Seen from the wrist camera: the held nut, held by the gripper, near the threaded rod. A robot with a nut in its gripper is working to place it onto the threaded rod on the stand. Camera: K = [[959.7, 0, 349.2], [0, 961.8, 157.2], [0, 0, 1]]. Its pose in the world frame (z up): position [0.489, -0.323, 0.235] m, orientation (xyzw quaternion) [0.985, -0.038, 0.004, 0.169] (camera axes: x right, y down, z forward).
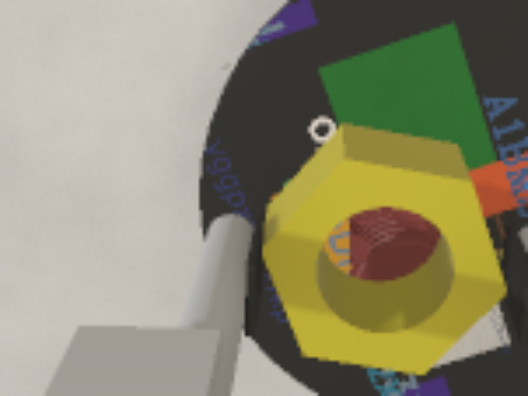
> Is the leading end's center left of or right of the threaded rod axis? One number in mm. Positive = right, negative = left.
-3.6
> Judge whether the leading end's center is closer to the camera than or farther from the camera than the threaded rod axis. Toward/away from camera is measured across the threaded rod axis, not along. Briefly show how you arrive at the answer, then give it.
Leading end at (379, 225), threaded rod at (407, 292)
Gap along the axis ≈ 8.2 mm
Pushed straight on, it lands at (377, 209)
Its miss has a component of 86.2 px closer to the camera
Scale that way ≈ 4.4 px/mm
Offset = 86.2 / 4.4 = 19.6 mm
So: closer
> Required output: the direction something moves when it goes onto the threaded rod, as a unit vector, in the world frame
[0.00, 0.00, -1.00]
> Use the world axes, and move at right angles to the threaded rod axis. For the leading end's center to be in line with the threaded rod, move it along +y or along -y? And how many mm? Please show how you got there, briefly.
Move right ≈ 3.6 mm, along [1.00, 0.08, 0.00]
Move farther from the camera ≈ 19.6 mm, along [0.08, -1.00, 0.00]
y: 3.6 × 0.08 + 19.6 × -1.0 = -19.3 mm
So: -y, 19.3 mm
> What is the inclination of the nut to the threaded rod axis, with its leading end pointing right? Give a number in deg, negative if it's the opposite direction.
0
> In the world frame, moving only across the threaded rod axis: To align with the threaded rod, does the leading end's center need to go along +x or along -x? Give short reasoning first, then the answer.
Move right ≈ 3.6 mm, along [1.00, 0.08, 0.00]
Move farther from the camera ≈ 19.6 mm, along [0.08, -1.00, 0.00]
x: 3.6 × 1.0 + 19.6 × 0.08 = 5.2 mm
So: +x
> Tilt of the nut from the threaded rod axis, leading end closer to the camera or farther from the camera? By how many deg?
0°
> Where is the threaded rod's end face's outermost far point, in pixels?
(414, 337)
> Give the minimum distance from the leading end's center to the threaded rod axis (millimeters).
19.9 mm
